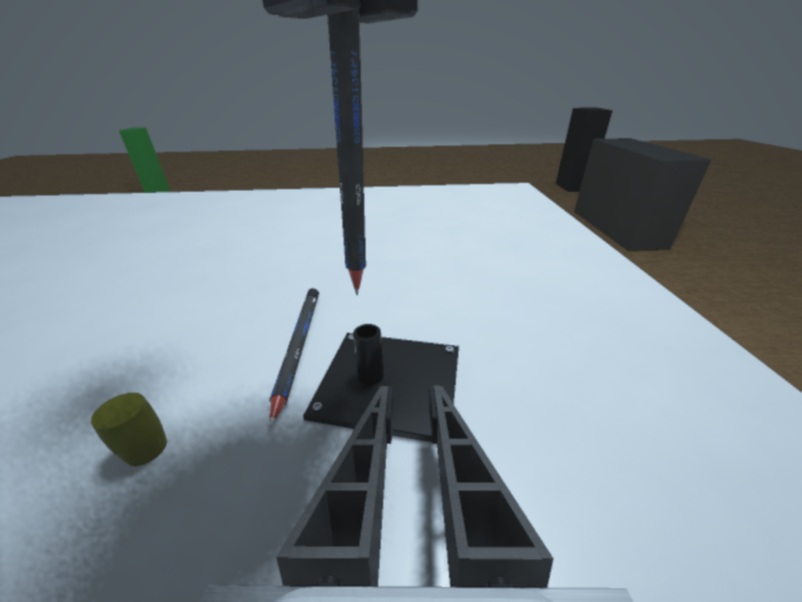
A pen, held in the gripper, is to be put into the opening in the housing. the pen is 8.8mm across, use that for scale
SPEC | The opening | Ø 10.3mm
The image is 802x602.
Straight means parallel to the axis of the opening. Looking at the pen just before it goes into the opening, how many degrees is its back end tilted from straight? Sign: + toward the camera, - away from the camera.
+3°
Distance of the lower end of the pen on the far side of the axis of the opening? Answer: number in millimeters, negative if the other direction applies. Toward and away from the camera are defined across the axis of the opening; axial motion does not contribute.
-2.8
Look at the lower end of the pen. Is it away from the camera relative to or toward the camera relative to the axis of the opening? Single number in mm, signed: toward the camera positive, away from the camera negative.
2.8
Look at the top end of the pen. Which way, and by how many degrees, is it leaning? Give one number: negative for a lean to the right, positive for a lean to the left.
-2°
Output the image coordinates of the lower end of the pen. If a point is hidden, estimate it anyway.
[357, 295]
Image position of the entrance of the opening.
[366, 331]
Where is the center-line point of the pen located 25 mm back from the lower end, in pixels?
[354, 244]
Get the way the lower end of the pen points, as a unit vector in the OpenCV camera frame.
[-0.04, 0.80, 0.60]
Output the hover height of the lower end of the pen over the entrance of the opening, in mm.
23.3
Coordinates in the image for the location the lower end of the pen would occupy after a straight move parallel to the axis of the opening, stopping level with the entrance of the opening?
[361, 335]
